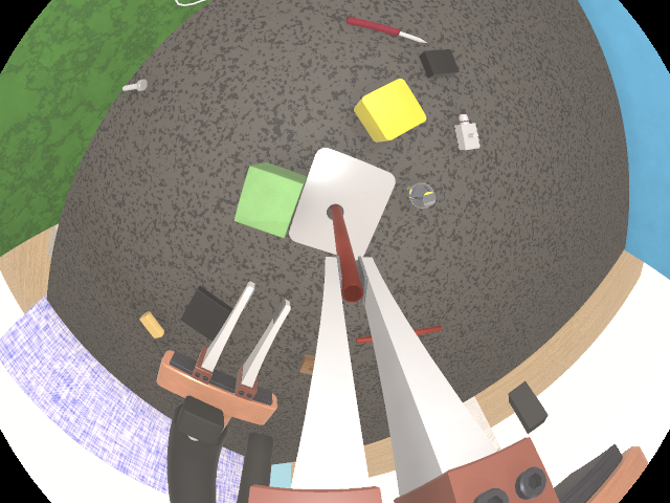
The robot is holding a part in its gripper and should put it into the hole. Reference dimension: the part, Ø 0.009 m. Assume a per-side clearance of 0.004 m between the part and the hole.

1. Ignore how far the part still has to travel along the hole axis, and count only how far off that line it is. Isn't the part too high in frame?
Yes
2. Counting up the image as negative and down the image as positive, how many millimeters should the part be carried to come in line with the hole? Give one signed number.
+4.9 mm
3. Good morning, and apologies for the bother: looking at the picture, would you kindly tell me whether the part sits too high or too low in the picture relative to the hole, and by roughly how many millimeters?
Too high, by 4.9 mm
